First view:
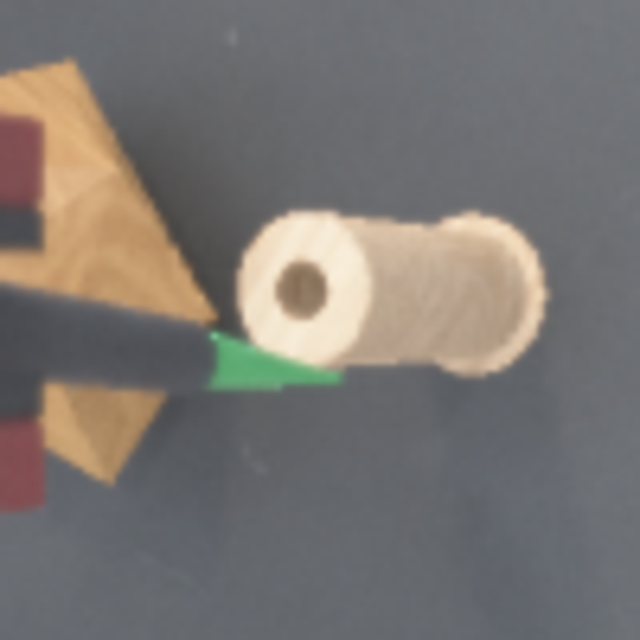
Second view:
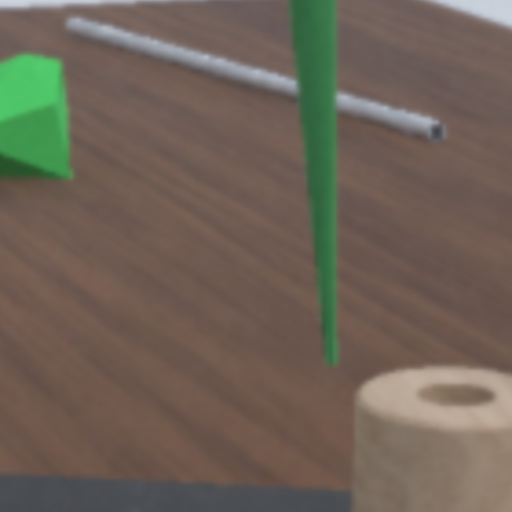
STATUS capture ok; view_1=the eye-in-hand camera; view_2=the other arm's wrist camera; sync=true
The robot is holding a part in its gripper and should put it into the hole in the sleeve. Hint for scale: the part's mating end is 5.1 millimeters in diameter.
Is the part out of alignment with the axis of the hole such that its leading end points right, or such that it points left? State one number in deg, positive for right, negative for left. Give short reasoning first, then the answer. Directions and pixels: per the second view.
Leading end at [331, 362]
20 mm back along its center line: [319, 138]
If it were straight, that would be at [338, 124]
The difference has a component of 17.1 px left
At about 12.59 px/mm, that's 17.1 / 12.59 = 1.4 mm
Its back end leans asin(1.4 / 20) = 4° that way, so its leading end points right
So: 4
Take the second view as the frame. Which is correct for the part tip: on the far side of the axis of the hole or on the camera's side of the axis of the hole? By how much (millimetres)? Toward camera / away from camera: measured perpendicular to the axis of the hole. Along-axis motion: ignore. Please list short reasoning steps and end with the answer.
The second view: leading end at [331, 362], hole at [455, 394]
The first view: leading end at [337, 378], hole at [301, 290]
Let g be the gap along the axis, d the offset away from the second view's camera, and s the offset to the right in the second view
s ≈ -10.3 mm
In the second view it looks 2.2 mm out along the axis: 0.96 g + 0.29 d + 0.01 s = 2.2
In the first view it looks 8.9 mm across the axis (down is positive): 0.64 d - 0.76 s = 8.9
Solving: g = 1.9 mm, d = 1.7 mm
So: far side, 1.7 mm
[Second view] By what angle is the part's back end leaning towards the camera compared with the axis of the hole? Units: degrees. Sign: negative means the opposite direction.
11
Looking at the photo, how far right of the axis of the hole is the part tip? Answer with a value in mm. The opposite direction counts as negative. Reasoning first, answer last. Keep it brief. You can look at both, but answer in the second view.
Leading end at [331, 362], hole at [455, 394]
Gap along the axis ≈ 1.9 mm
Pushed straight in, it lands at [330, 384]
Its miss has a component of 125.5 px left
Scale that way ≈ 12.2 px/mm
Offset = 125.5 / 12.2 = 10.3 mm
So: -10.3
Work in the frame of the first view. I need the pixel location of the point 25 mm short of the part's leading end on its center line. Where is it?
[268, 368]
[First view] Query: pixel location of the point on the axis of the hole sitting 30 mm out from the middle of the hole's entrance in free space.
[159, 287]
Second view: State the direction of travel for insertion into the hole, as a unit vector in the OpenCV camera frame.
[0.00, 0.95, 0.31]
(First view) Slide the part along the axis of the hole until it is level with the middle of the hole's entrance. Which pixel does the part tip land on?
[344, 377]
